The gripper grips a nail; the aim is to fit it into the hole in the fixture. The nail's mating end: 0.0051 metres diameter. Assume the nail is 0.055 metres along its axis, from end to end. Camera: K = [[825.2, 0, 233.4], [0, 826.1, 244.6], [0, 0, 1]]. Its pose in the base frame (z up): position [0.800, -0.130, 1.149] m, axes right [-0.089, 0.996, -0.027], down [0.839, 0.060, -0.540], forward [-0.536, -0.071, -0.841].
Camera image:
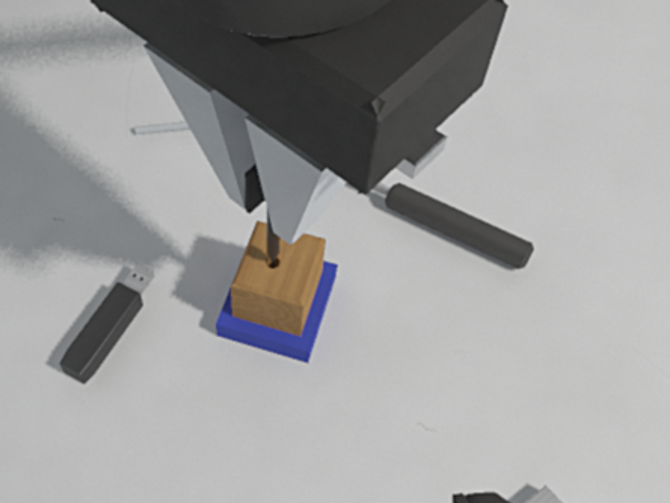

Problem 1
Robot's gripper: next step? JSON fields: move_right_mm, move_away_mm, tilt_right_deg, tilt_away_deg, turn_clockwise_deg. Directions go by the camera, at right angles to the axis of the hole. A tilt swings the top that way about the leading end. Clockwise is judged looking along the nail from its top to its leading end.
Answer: {"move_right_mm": 0.0, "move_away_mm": -0.1, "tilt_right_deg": 0, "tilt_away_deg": 0, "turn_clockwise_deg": 0}

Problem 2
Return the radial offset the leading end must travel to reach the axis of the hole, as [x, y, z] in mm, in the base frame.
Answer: [0.1, 0.0, 0.0]

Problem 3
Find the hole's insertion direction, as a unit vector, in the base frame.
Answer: [0.00, 0.00, -1.00]

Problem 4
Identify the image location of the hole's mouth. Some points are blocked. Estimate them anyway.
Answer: [272, 262]

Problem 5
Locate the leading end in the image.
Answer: [272, 261]

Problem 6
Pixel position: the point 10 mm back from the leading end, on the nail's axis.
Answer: [273, 247]

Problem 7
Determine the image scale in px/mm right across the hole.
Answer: 2.7

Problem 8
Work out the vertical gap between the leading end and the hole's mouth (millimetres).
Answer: 0

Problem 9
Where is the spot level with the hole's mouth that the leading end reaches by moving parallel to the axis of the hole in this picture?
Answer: [272, 262]
